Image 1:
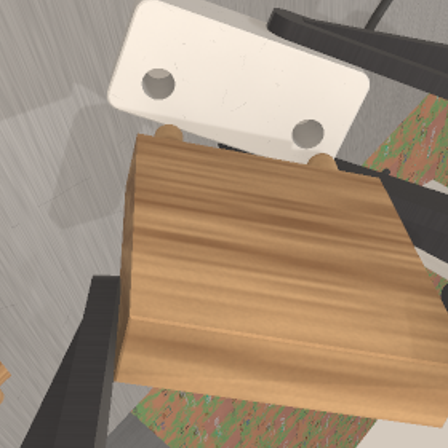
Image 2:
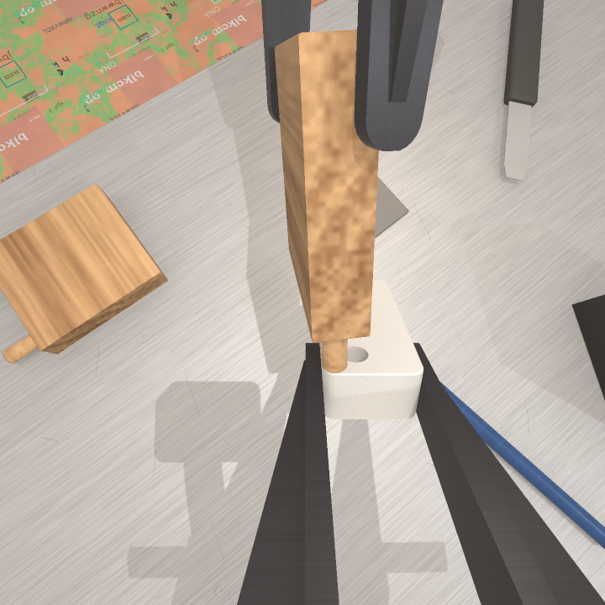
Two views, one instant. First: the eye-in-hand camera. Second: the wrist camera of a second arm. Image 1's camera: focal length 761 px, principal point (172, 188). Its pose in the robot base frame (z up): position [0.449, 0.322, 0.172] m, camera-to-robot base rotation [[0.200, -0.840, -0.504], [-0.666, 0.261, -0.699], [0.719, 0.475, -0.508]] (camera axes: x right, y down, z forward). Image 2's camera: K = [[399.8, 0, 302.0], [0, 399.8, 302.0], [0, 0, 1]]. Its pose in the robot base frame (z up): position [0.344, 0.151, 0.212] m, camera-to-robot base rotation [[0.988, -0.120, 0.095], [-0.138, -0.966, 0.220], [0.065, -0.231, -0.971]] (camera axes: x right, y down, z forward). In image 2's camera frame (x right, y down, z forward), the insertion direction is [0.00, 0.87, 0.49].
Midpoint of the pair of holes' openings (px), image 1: (234, 109)
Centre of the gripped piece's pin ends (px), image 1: (245, 150)
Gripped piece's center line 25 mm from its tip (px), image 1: (256, 202)
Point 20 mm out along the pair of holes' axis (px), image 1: (241, 142)
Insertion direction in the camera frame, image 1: [-0.01, -0.46, 0.89]
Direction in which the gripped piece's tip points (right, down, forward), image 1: [-0.02, -0.51, 0.86]
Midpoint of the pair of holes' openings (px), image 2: (348, 319)
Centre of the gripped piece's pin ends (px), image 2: (322, 327)
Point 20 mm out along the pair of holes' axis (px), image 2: (351, 266)
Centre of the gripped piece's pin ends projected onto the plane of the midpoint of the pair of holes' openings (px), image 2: (322, 329)
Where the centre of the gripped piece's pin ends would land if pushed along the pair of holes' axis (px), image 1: (245, 148)
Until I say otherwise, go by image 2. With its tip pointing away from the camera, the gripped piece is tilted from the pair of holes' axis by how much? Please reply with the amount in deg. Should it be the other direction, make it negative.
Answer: +2.1
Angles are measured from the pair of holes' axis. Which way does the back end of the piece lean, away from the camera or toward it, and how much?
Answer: Toward the camera, 2.1 degrees.
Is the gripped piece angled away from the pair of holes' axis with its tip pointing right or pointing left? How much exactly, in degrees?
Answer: 2.6 degrees right
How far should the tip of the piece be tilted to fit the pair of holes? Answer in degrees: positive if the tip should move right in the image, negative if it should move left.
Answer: -2.6°
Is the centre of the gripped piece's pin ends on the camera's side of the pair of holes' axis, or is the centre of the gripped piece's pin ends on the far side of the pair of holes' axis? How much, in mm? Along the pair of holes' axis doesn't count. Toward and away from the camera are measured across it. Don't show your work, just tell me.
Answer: 7 mm to the camera's side
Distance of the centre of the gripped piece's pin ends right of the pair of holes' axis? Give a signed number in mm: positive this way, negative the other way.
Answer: -8
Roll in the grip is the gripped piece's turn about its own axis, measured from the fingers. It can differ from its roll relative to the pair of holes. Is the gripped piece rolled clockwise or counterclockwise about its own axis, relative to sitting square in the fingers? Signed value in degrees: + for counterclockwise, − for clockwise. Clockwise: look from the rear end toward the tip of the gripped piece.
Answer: -11.3
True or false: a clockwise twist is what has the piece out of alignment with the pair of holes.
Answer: False
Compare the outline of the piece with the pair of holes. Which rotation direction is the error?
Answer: Counterclockwise
